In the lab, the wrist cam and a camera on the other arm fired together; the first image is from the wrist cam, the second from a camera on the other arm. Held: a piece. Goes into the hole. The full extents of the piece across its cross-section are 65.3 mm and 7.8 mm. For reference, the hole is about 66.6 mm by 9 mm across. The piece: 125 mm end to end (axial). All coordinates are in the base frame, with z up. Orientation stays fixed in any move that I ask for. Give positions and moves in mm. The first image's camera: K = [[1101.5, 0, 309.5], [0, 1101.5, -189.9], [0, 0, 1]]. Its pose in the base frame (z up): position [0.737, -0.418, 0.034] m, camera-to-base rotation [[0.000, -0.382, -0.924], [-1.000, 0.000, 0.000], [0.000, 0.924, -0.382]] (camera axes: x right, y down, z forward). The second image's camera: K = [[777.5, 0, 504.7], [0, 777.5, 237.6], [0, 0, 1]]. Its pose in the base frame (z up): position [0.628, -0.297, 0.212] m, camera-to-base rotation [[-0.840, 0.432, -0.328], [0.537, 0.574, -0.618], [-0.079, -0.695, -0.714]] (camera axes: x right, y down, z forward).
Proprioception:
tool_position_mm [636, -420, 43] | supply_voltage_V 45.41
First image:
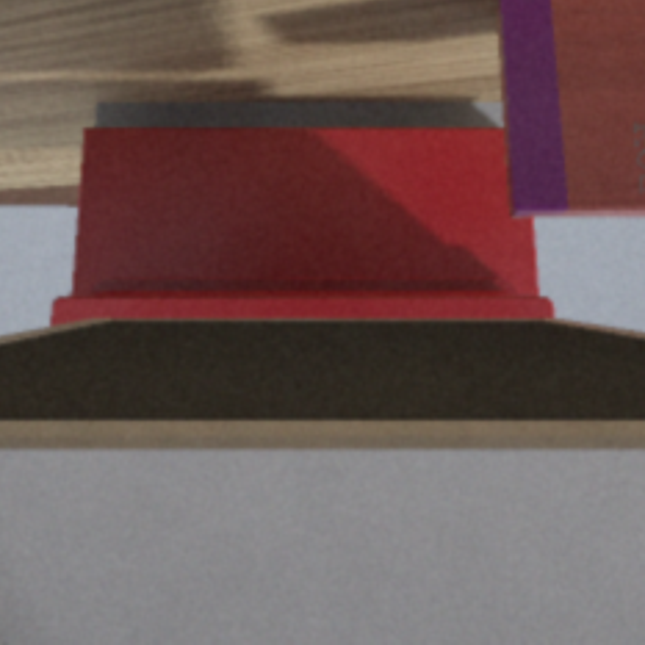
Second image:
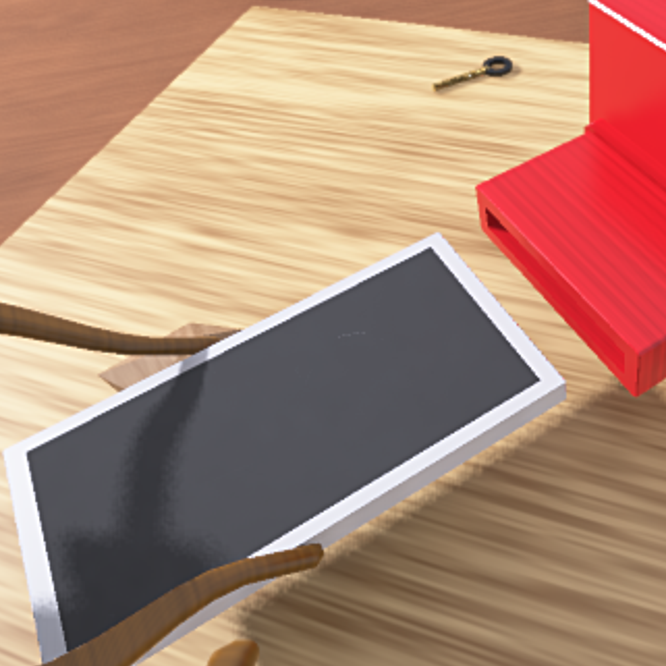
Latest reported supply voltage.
45.41 V
